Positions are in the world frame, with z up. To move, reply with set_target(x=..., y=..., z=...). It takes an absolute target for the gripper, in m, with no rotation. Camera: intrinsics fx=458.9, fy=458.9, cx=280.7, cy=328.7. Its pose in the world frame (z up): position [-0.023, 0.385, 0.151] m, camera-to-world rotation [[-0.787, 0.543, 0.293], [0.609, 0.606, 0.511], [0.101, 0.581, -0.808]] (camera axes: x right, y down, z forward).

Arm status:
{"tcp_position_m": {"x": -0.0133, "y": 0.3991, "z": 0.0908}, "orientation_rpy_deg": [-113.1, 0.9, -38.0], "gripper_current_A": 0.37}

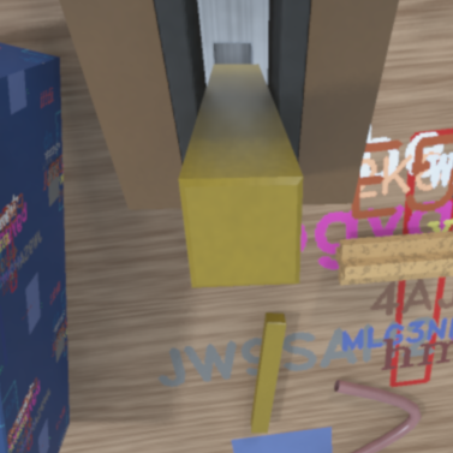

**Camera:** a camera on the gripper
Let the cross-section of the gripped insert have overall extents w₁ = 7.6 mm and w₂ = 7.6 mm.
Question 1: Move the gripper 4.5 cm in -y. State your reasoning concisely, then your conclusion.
Now at {"x": -0.0133, "y": 0.3991, "z": 0.0908}
Move by {"x": 0.0000, "y": -0.0450, "z": 0.0000}
x: -0.0133 + 0.0000 = -0.0133
y: 0.3991 - 0.0450 = 0.3541
z: 0.0908 + 0.0000 = 0.0908
Final answer: set_target(x=-0.0133, y=0.3541, z=0.0908)
